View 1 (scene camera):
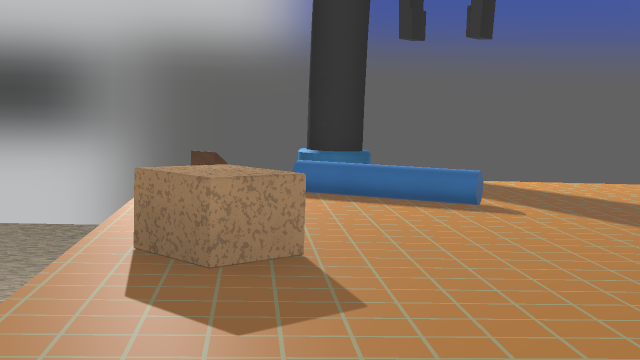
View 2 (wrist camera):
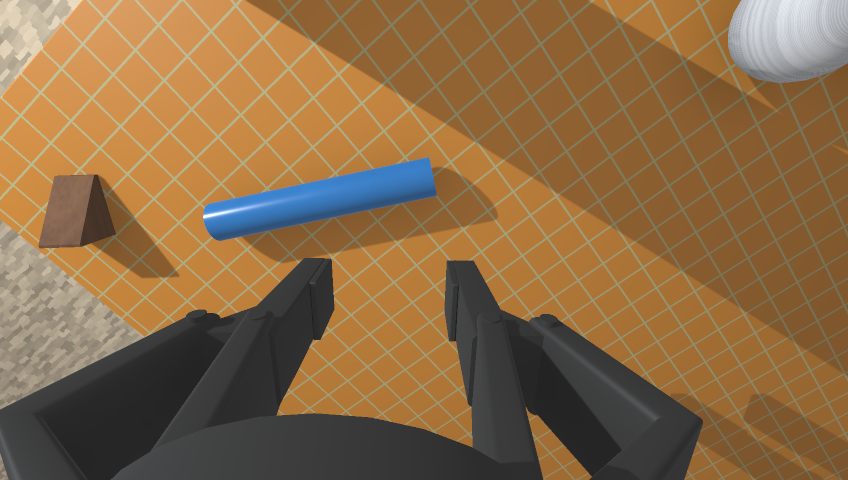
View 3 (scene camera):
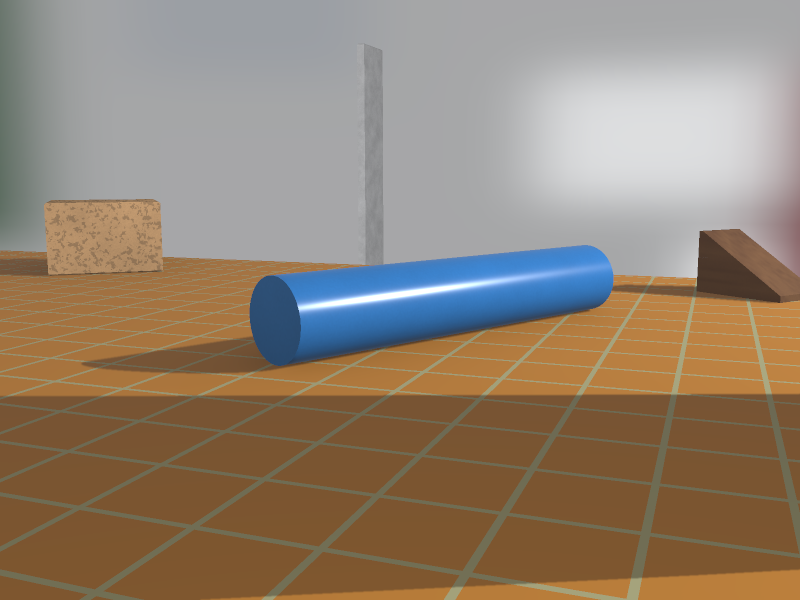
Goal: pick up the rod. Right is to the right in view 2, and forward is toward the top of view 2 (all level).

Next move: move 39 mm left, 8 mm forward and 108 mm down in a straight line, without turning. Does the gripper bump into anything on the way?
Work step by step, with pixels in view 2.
Path of the gripper's tip: (389, 285) to (343, 207)
Height above the table: 126 mm to 18 mm
After 107 mm, a finger hits the rod at (307, 205).
Answer: Yes
